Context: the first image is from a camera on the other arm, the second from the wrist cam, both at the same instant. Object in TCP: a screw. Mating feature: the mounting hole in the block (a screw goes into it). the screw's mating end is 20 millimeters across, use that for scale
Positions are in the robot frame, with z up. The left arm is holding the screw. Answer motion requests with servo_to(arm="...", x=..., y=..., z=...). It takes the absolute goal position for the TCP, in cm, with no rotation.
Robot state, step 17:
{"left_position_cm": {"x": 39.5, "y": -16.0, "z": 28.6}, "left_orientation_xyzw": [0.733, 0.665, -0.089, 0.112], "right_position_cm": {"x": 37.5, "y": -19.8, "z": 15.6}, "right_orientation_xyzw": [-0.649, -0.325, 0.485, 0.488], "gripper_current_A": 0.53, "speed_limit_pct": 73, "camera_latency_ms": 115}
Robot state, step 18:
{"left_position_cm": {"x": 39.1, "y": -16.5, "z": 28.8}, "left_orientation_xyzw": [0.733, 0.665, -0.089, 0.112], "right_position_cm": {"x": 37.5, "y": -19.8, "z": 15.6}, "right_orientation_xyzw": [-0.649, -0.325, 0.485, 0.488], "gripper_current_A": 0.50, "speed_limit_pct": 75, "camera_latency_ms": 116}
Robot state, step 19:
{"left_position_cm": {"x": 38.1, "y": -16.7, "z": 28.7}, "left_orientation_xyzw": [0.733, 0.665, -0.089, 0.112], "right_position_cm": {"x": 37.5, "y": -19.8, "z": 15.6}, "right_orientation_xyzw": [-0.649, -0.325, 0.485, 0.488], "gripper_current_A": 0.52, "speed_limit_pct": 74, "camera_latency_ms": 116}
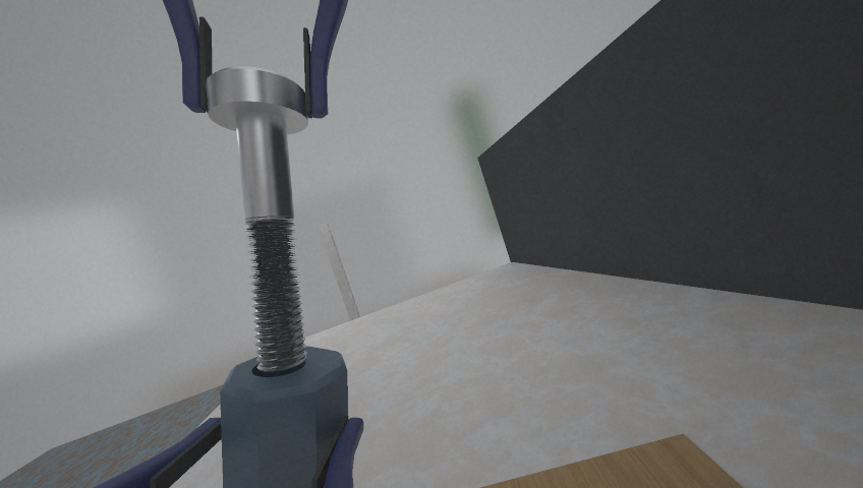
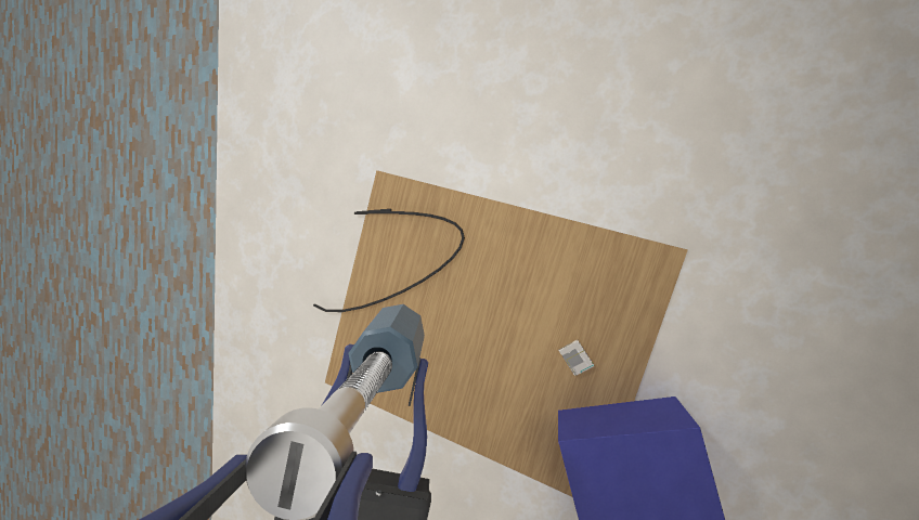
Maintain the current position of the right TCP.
servo_to(arm="right", x=37.5, y=-19.8, z=15.6)
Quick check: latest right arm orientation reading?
[-0.649, -0.325, 0.485, 0.488]
